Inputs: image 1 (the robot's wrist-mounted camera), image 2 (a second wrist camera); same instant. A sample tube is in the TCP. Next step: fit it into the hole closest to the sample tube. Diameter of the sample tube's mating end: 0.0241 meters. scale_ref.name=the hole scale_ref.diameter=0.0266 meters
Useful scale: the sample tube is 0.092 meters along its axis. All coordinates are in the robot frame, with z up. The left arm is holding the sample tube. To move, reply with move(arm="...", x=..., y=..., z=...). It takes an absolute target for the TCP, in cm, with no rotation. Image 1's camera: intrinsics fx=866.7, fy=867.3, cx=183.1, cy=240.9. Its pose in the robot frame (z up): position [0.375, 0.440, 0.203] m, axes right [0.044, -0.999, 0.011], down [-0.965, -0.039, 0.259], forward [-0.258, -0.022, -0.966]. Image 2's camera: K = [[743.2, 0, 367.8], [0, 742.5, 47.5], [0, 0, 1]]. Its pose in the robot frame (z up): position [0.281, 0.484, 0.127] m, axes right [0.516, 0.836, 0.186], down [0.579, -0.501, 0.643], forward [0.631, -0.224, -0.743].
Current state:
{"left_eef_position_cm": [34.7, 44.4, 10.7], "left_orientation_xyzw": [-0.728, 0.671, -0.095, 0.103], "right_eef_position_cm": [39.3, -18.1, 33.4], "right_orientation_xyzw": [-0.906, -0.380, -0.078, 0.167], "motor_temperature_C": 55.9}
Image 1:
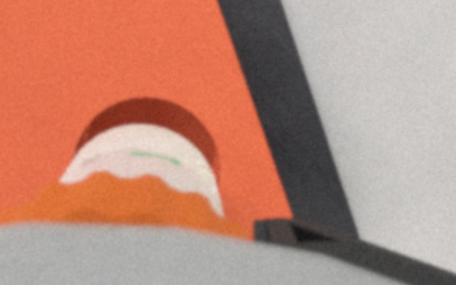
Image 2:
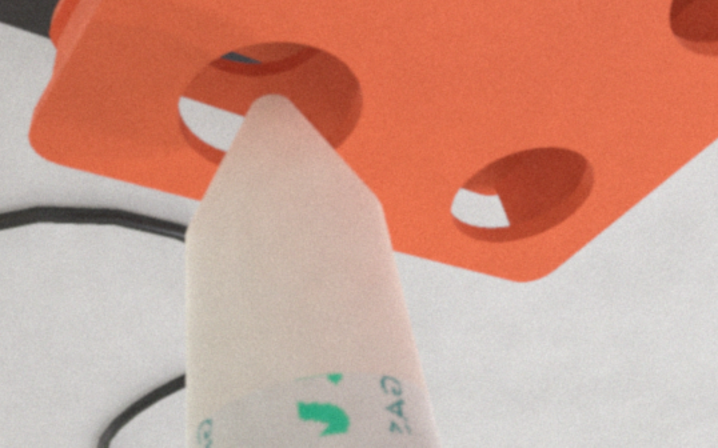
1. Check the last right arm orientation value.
[-0.906, -0.380, -0.078, 0.167]
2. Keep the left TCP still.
move(arm="left", x=34.7, y=44.4, z=10.7)
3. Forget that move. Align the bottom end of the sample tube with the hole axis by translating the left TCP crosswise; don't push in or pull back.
move(arm="left", x=34.8, y=44.4, z=10.7)
